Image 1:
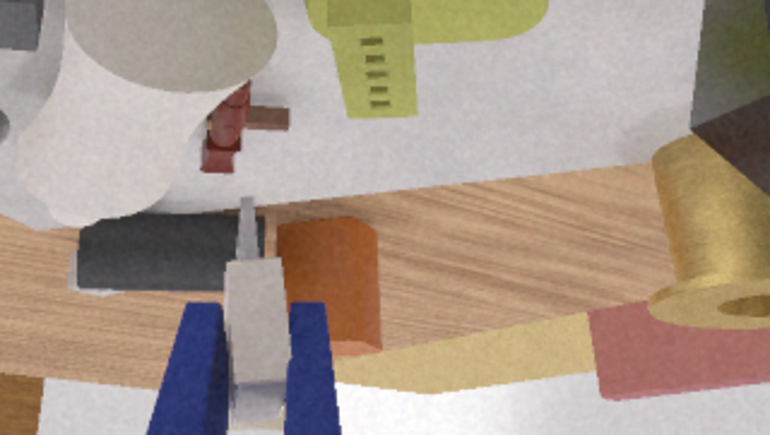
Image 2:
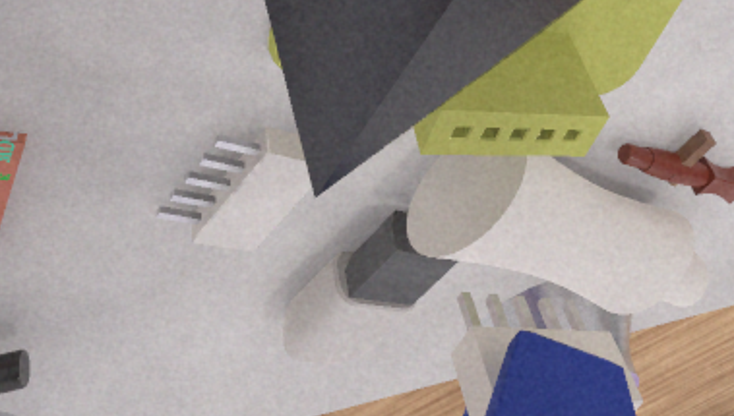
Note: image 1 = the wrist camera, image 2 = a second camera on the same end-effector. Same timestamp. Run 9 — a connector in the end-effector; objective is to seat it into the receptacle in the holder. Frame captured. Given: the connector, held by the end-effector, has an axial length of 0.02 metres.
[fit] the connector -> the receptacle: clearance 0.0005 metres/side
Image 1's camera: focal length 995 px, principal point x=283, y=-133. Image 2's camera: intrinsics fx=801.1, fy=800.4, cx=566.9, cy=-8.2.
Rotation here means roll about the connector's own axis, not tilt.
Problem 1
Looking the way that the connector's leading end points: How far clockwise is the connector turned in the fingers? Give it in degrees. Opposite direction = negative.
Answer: 6

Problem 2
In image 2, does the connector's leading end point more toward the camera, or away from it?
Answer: Away

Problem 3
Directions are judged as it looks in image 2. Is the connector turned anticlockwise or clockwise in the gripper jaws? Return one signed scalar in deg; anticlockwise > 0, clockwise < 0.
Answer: -6

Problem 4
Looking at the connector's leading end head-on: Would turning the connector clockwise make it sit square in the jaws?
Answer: Yes
